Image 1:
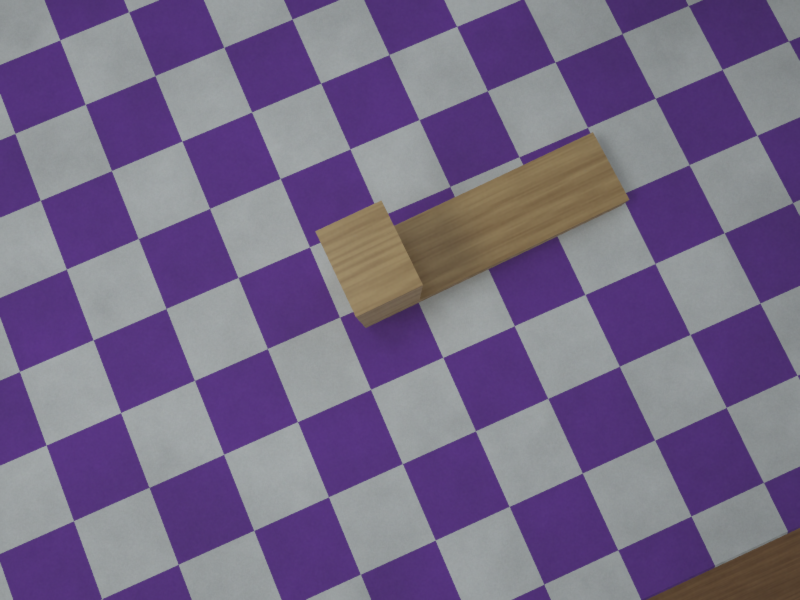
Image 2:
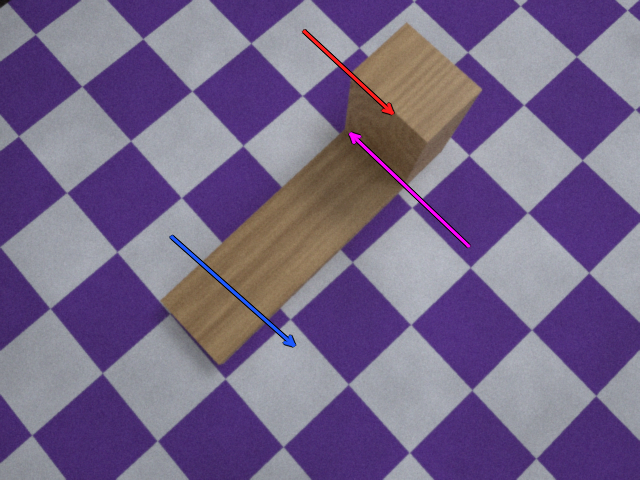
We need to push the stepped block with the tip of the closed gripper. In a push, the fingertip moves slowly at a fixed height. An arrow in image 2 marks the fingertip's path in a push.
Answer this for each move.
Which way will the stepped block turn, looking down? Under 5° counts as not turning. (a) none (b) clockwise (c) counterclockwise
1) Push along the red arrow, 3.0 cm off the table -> b
